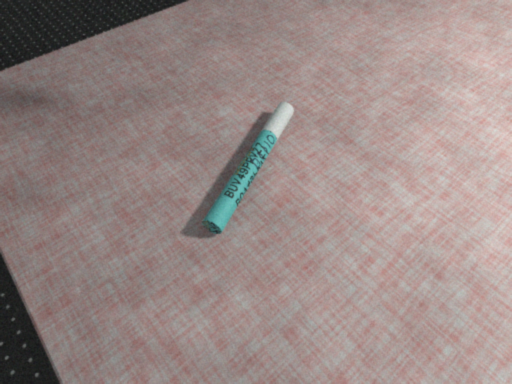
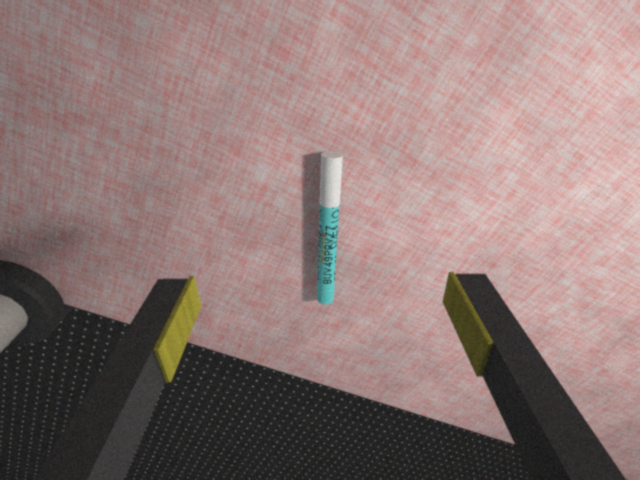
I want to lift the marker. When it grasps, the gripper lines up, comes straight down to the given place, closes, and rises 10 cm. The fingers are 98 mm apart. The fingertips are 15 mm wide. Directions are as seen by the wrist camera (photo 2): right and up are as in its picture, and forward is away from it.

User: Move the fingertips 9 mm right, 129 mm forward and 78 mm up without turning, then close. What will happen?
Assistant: It's held firmly, and lifts cleanly.
